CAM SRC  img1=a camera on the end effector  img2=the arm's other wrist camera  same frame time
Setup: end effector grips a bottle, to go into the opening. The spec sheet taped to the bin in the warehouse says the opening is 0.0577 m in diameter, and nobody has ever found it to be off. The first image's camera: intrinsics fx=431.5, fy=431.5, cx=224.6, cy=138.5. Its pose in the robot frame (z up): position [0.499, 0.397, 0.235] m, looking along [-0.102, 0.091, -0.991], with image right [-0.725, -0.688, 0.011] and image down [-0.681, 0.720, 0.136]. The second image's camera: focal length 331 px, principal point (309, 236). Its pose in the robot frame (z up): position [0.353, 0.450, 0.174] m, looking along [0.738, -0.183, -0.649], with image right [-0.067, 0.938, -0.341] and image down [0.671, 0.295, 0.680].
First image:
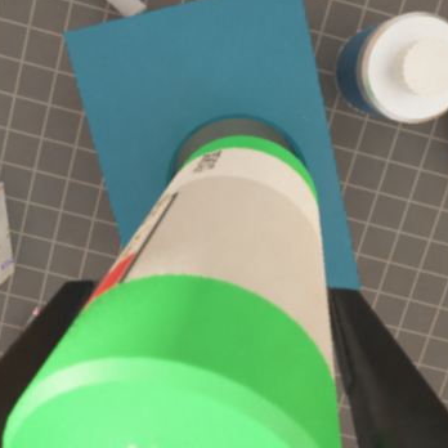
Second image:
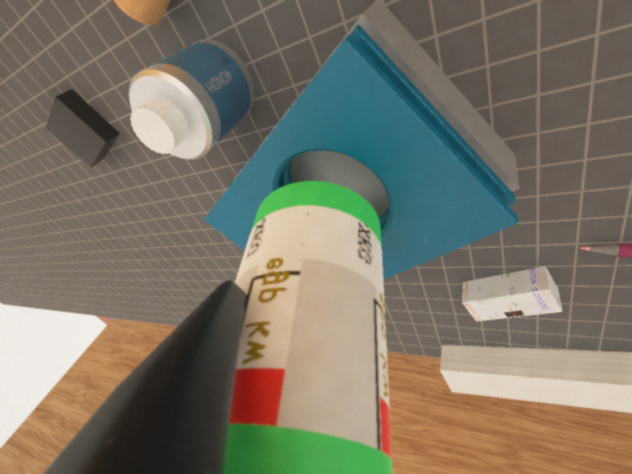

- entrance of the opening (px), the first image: (237, 185)
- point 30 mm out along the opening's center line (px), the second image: (308, 247)
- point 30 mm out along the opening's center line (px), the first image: (241, 205)
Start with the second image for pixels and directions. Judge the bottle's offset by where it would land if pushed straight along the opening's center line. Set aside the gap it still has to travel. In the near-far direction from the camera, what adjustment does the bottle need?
Move it farther from the camera.
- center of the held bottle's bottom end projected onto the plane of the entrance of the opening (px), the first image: (242, 189)
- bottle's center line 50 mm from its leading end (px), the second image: (304, 330)
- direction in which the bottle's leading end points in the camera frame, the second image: [0.11, -0.74, 0.67]
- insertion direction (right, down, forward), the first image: [-0.01, -0.14, 0.99]
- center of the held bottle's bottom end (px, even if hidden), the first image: (244, 202)
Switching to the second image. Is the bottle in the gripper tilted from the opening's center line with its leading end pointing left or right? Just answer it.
left
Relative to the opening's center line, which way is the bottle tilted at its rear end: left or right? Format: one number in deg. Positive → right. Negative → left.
14
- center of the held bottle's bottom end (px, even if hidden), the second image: (317, 227)
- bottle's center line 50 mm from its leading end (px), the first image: (223, 281)
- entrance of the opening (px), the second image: (329, 205)
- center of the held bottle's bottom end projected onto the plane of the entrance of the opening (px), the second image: (330, 201)
